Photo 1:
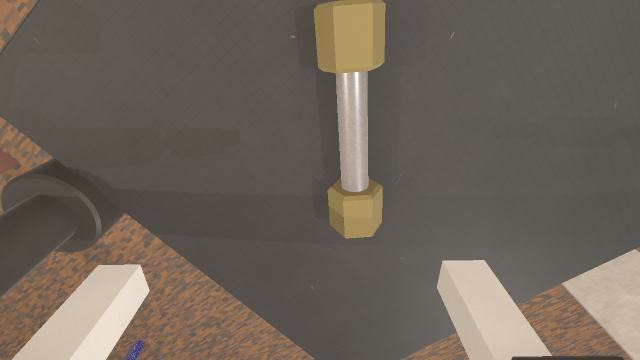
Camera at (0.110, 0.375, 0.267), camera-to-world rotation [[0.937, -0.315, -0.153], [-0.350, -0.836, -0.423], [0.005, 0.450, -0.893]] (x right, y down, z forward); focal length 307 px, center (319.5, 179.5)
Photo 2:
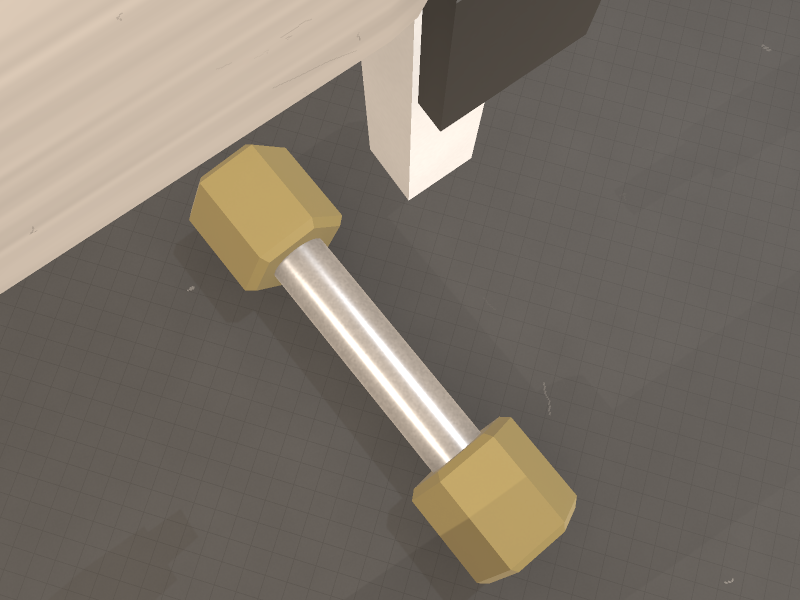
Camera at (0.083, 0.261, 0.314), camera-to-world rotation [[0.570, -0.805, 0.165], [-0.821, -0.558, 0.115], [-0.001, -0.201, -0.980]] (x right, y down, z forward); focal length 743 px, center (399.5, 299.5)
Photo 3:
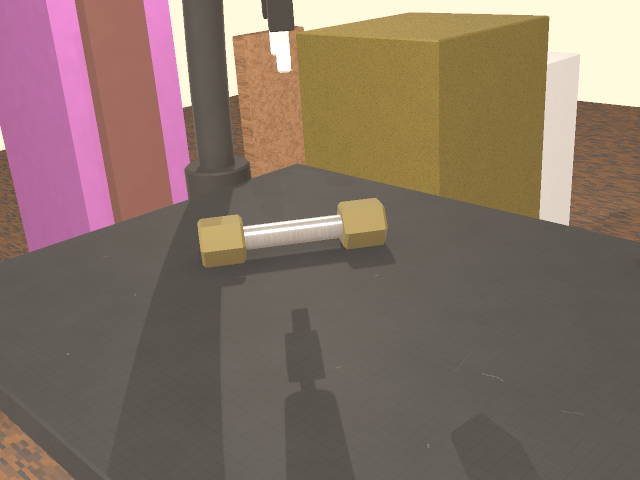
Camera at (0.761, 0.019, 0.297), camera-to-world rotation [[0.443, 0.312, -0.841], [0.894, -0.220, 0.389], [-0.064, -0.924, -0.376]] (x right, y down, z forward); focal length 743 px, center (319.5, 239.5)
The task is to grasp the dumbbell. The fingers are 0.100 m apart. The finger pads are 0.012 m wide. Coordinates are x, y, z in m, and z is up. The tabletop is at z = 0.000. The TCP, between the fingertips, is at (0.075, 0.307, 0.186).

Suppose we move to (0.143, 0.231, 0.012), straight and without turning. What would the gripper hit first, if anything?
The dumbbell

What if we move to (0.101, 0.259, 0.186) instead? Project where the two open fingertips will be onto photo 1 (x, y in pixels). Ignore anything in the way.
(274, 340) and (525, 337)

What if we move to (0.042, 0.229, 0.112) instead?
(228, 288) and (373, 286)

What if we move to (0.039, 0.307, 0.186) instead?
(65, 299) and (340, 296)
